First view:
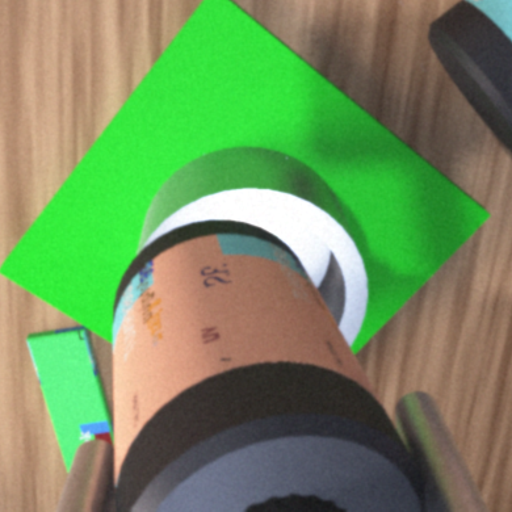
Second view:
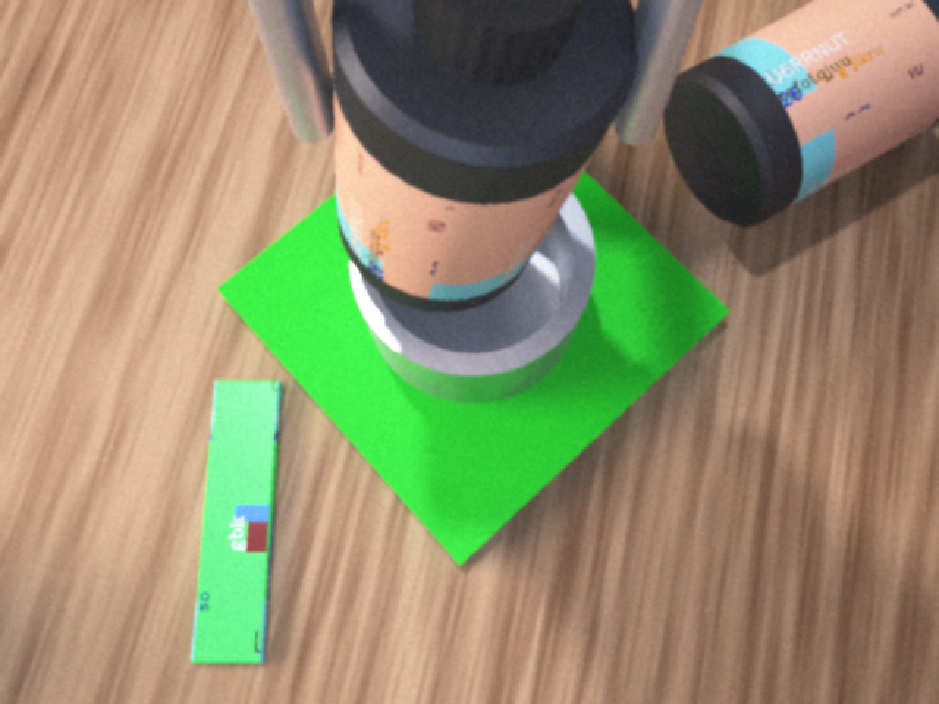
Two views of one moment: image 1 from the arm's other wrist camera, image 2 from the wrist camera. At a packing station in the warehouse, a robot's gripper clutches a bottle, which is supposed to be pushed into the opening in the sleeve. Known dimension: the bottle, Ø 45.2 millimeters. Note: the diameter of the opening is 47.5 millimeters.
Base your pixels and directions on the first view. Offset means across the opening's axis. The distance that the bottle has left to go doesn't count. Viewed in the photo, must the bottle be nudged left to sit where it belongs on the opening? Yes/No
No
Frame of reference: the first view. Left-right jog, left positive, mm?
-8.5 mm
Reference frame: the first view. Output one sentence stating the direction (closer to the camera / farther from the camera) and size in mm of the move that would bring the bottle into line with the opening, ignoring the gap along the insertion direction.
Move it 4.1 mm farther from the camera.
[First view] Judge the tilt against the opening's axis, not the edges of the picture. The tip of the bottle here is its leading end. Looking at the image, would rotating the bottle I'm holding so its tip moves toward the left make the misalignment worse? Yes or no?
Yes
